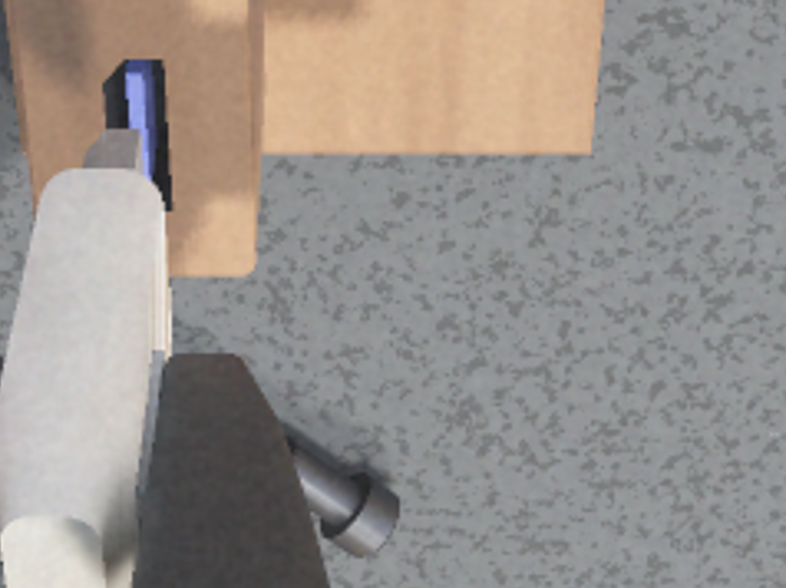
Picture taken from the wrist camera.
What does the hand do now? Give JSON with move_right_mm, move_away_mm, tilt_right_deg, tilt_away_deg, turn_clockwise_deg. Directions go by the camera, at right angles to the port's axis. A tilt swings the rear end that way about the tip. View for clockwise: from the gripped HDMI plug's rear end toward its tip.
{"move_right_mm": 0.7, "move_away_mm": -0.3, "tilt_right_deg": 0, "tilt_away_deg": 0, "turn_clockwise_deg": 0}
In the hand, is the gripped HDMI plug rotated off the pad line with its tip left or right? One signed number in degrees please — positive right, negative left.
0
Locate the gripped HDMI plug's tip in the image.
(118, 203)
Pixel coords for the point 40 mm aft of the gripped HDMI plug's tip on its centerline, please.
(65, 532)
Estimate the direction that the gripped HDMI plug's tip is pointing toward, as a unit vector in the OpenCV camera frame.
[0.00, -0.63, 0.77]
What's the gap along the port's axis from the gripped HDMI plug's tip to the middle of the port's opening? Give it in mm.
10.2 mm
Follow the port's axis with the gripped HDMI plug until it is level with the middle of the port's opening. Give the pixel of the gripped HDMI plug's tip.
(128, 139)
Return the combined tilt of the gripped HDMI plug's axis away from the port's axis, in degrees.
0°
